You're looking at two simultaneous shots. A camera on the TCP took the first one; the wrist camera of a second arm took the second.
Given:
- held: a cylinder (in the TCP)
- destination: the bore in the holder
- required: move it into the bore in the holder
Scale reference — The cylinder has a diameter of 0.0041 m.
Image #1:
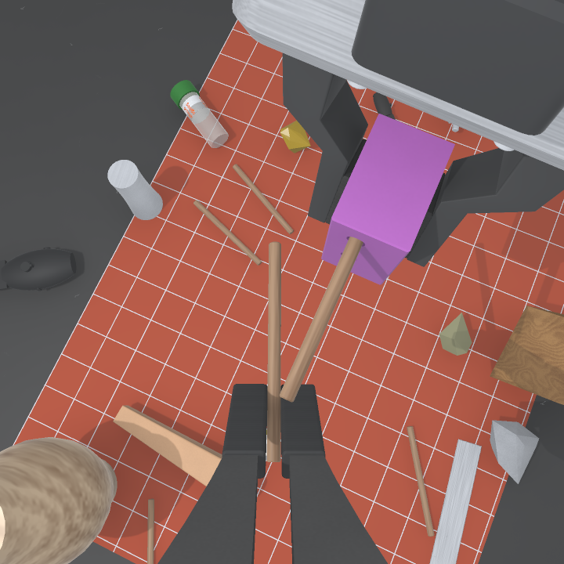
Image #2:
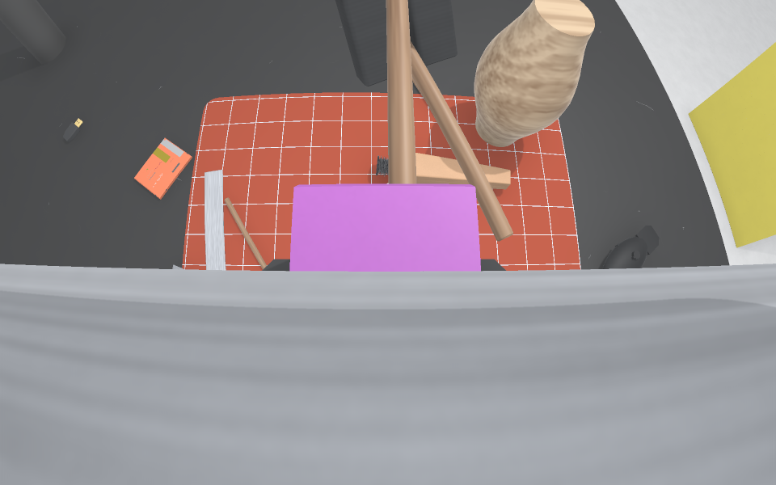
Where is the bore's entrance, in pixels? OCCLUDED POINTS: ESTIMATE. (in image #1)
(348, 256)

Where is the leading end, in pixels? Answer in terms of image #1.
(275, 243)

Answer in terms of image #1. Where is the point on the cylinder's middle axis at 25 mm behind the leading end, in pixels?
(274, 317)

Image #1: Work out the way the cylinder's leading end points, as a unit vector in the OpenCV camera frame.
[0.00, -0.95, 0.30]

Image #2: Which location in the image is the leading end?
(505, 238)

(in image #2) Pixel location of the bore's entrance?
(397, 237)

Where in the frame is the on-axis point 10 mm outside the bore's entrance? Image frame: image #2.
(396, 186)

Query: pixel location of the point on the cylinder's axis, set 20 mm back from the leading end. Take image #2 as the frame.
(465, 156)

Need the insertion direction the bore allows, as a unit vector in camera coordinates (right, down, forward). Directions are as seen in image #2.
[0.01, 0.97, -0.23]

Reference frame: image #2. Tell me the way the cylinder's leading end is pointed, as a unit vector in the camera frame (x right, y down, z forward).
[0.42, 0.90, -0.11]

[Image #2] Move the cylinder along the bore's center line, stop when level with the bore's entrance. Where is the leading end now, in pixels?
(506, 250)

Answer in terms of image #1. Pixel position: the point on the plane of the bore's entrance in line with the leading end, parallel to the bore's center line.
(278, 236)

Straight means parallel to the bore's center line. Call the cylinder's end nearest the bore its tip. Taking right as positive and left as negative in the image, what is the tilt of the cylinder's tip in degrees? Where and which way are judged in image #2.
22°

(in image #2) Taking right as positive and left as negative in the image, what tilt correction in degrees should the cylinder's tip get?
-22°

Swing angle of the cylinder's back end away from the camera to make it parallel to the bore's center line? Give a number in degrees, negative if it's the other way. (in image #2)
+11

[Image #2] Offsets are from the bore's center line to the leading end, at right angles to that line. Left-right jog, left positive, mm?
21 mm

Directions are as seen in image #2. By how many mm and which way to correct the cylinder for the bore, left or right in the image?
21 mm left

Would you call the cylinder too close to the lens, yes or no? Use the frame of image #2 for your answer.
No

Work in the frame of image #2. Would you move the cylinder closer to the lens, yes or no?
Yes

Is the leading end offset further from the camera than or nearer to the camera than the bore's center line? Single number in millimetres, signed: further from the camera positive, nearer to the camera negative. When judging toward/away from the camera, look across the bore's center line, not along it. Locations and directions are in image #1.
+13
